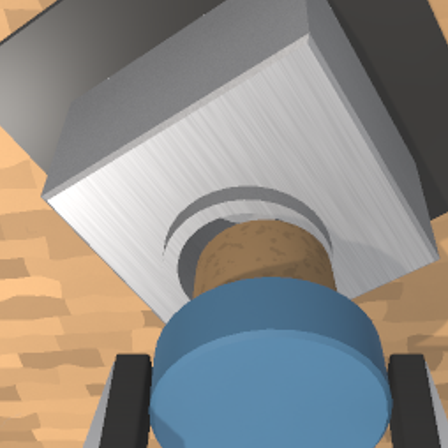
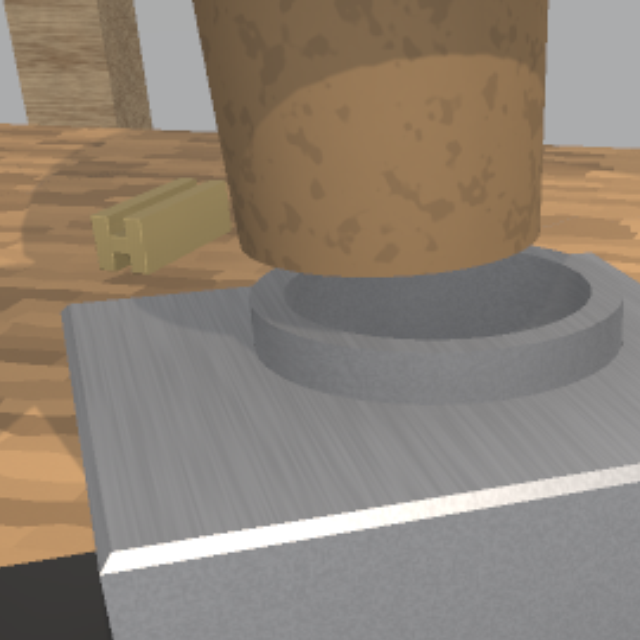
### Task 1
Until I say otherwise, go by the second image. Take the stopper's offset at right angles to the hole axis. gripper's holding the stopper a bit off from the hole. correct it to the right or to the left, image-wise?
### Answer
to the right
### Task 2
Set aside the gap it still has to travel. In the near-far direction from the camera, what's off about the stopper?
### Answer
It's too near the camera.
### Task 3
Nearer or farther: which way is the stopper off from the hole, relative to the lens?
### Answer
Nearer
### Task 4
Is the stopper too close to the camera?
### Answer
Yes.
